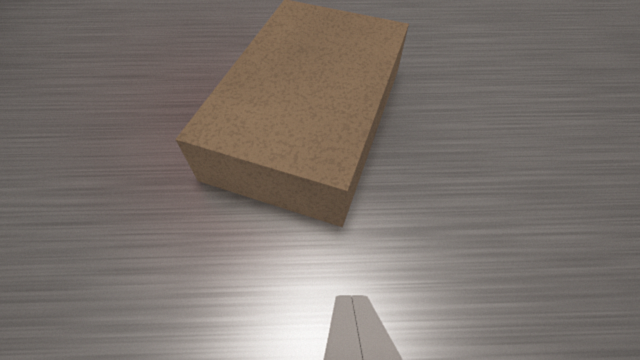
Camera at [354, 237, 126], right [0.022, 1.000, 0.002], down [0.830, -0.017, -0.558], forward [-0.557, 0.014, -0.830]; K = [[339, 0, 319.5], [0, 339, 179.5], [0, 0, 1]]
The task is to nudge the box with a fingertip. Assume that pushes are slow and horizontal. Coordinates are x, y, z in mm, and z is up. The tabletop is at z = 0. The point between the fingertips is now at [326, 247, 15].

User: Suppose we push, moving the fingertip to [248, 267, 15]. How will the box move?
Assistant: It slides along with almost no turn.

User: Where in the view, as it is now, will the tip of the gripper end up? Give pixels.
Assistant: [383, 120]

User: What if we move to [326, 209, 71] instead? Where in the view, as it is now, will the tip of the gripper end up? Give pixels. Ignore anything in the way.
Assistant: [161, 223]
